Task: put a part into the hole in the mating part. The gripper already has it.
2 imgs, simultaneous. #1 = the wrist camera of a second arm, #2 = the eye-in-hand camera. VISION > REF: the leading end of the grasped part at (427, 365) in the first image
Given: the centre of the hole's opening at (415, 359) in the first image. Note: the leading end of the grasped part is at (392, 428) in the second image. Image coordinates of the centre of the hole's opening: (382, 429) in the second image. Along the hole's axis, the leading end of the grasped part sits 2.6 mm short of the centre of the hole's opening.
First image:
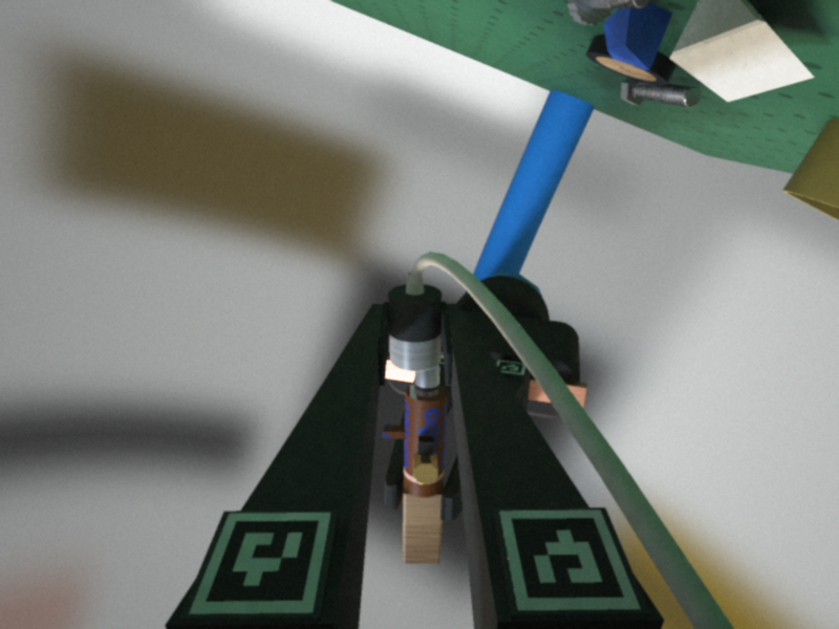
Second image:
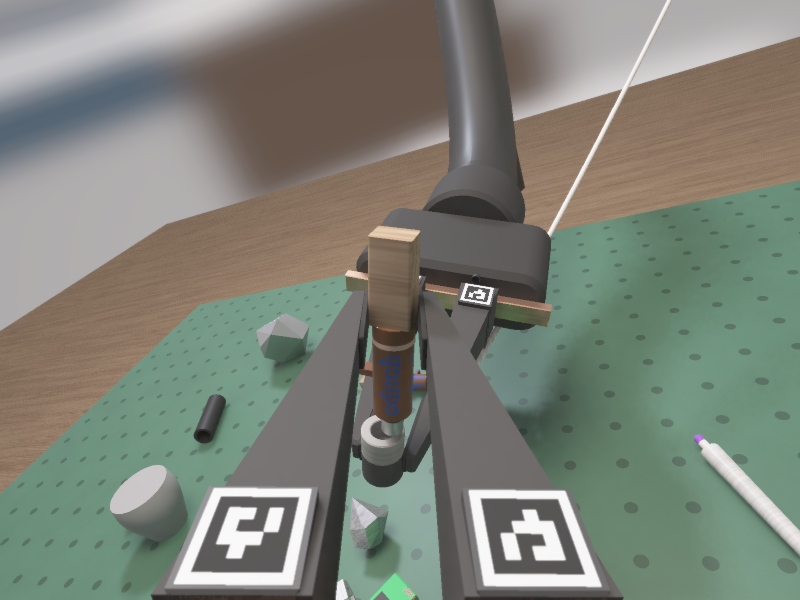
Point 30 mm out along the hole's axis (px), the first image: (416, 435)
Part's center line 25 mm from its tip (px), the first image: (425, 431)
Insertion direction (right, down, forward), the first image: [0.00, -0.93, -0.38]
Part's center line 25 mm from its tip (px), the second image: (393, 374)
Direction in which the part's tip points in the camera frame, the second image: [-0.02, 0.89, 0.46]
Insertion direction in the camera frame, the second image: [-0.02, 0.84, 0.54]
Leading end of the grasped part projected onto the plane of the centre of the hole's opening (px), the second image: (392, 433)
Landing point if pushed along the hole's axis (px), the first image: (427, 358)
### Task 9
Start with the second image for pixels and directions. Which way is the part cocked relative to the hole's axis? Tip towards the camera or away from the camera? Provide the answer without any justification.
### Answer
Towards
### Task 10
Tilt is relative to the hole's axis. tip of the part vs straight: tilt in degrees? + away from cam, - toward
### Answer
-5.3°
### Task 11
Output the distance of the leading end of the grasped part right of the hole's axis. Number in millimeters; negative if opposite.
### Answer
3.6
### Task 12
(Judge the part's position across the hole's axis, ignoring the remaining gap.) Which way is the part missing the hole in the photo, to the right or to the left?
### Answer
It's missing it to the right.
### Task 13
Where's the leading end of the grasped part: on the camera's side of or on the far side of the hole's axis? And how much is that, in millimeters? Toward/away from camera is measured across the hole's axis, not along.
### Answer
Camera's side, 1.8 mm
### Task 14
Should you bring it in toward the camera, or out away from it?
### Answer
Out away from it
